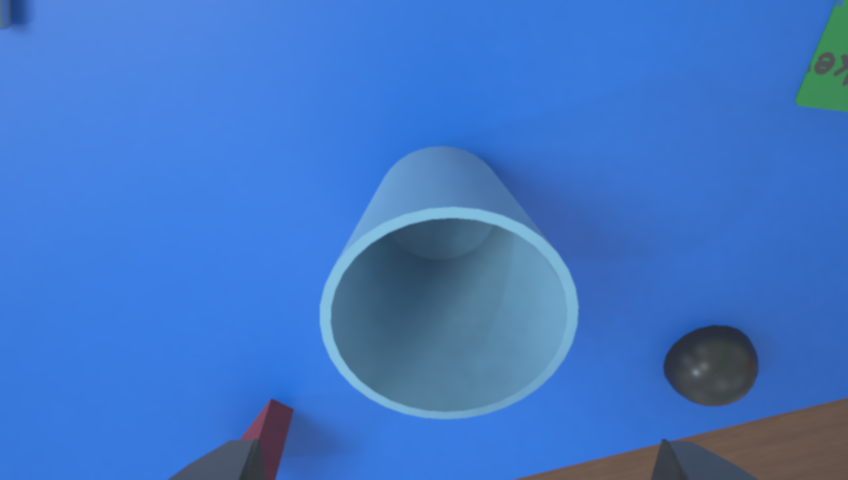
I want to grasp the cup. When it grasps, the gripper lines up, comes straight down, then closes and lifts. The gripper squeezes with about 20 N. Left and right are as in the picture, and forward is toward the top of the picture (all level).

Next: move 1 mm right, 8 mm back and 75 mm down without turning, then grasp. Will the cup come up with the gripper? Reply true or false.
true
